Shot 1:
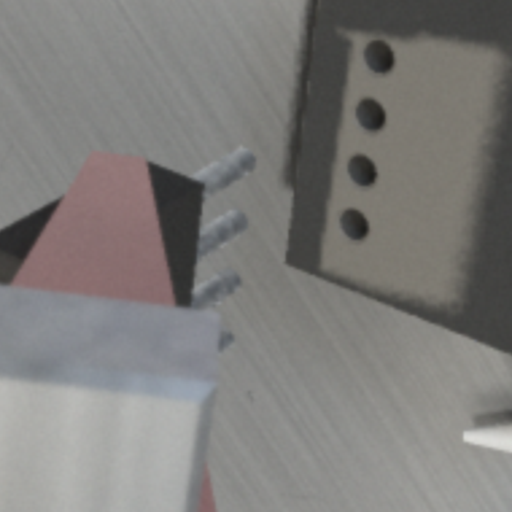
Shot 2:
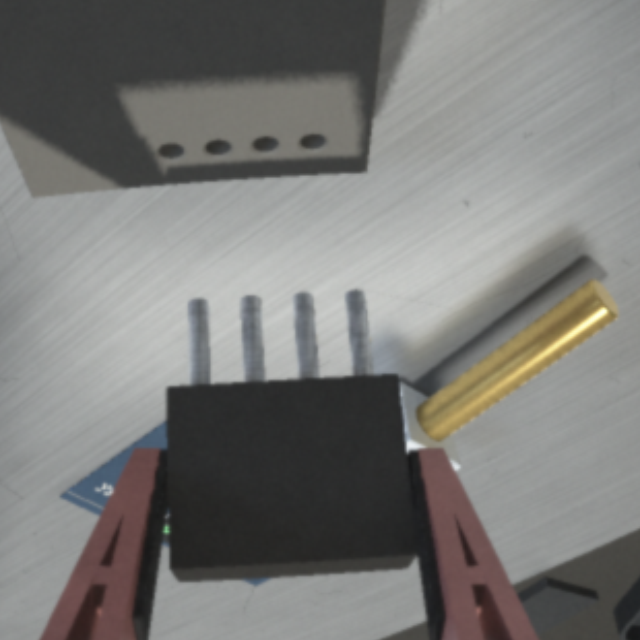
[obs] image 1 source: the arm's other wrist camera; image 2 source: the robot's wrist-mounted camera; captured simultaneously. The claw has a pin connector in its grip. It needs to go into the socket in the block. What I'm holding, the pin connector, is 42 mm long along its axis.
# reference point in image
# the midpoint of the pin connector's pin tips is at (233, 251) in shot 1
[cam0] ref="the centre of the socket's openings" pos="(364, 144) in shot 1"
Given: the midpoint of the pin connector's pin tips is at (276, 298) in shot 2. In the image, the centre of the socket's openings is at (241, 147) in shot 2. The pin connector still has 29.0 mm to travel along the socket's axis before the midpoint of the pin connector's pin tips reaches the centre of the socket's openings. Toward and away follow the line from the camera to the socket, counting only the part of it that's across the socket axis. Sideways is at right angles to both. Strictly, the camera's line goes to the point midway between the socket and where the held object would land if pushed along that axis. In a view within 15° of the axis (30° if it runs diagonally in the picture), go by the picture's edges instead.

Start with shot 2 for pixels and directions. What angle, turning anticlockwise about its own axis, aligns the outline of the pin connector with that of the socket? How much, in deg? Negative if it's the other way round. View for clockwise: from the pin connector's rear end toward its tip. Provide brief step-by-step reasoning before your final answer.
Across its tip, its midline runs from (189, 303) to (363, 294)
Matched to the socket, that would run from (189, 303) to (363, 293)
So it's rolled about 1° clockwise
Answer: 1

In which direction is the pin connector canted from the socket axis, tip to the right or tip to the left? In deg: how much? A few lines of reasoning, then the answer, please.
Tip at (276, 298)
30 mm back along its center line: (288, 487)
If it were straight, that would be at (289, 487)
The difference has a component of 1.1 px to the left
At about 7.13 px/mm, that's 1.1 / 7.13 = 0.2 mm
Its rear end leans asin(0.2 / 30) = 0° that way
Answer: 0 degrees

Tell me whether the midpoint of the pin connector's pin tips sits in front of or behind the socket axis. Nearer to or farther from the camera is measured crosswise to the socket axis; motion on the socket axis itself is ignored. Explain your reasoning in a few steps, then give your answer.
Shot 2: tip at (276, 298), socket at (241, 147)
Shot 1: tip at (233, 251), socket at (364, 144)
Let g be the gap along the axis, d the offset away from shot 2's camera, and s the offset to the right in shot 2
s ≈ 4.1 mm
In shot 2 it looks 23.2 mm out along the axis: 0.79 g + 0.62 d - 0.01 s = 23.2
In shot 1 it looks 2.3 mm across the axis (down is positive): -0.73 d + 0.68 s = 2.3
Solving: g = 28.9 mm, d = 0.7 mm
Answer: behind

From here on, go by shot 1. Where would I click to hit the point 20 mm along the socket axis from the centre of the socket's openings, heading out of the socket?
(282, 196)

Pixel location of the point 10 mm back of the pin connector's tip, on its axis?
(185, 282)

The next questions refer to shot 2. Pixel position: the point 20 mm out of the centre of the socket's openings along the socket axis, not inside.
(247, 247)

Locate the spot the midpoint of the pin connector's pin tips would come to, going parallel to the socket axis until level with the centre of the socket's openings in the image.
(266, 148)

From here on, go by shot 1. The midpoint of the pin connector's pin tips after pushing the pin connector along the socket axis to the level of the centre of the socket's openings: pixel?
(355, 170)
